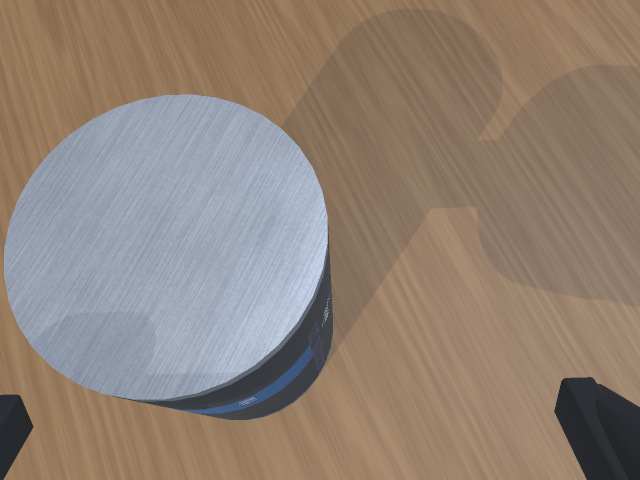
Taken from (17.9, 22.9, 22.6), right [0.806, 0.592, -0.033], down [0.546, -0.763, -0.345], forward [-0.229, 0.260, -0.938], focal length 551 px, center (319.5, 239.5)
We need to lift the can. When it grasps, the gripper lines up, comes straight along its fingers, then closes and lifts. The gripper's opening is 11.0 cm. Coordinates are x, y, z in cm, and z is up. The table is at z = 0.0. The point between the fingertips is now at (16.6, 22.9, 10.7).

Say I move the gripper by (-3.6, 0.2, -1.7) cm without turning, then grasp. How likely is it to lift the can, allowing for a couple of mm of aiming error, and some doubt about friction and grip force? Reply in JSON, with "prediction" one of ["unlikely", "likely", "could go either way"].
{"prediction": "likely"}

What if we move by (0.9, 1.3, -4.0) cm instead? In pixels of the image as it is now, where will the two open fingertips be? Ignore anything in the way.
(162, 399) and (556, 387)

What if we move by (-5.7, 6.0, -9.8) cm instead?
(160, 223) and (418, 213)

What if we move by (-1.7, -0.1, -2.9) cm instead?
(40, 381) and (456, 368)
